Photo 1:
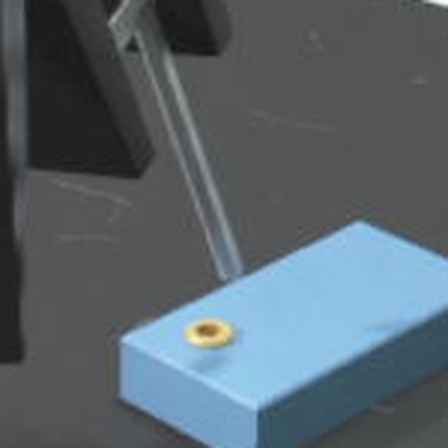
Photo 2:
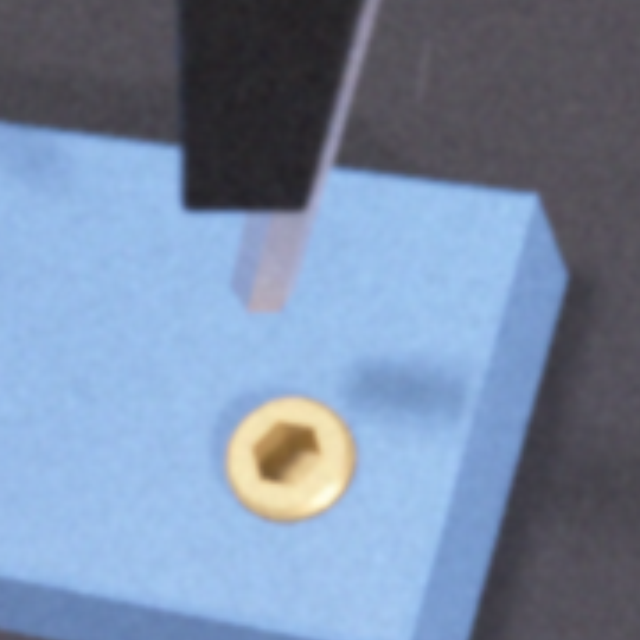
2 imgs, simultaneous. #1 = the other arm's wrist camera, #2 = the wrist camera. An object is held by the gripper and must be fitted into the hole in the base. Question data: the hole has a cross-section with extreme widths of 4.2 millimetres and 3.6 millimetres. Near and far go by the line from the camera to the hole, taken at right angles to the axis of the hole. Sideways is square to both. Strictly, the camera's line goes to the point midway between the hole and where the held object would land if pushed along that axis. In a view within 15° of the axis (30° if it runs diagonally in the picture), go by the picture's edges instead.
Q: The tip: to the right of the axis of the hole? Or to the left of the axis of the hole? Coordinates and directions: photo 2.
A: right

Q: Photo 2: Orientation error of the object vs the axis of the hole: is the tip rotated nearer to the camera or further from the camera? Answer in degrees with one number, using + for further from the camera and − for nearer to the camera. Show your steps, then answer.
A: Tip at [262, 286]
10 mm back along its center line: [280, 218]
If it were straight, that would be at [211, 195]
The difference has a component of 47.9 px nearer to the camera
At about 17.52 px/mm, that's 47.9 / 17.52 = 2.7 mm
Its tail end leans asin(2.7 / 10) = 16° that way, so its tip points further from the camera
Answer: 16

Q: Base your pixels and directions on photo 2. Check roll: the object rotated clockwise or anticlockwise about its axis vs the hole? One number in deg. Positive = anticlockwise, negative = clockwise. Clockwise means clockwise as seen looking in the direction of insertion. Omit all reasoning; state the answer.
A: 17

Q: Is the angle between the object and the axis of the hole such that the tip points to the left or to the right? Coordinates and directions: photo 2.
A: left

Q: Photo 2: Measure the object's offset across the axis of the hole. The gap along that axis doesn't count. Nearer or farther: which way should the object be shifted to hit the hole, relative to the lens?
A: Nearer

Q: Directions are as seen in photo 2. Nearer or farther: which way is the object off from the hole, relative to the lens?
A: Farther
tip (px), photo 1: [232, 274]
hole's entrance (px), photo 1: [208, 330]
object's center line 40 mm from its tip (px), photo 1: [155, 52]
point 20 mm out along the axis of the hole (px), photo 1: [211, 207]
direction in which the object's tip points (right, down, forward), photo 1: [0.30, 0.66, 0.68]
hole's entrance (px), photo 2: [287, 453]
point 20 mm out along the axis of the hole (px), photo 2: [186, 288]
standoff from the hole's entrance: 11.2 mm
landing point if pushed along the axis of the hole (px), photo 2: [314, 378]
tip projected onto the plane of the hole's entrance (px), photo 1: [230, 342]
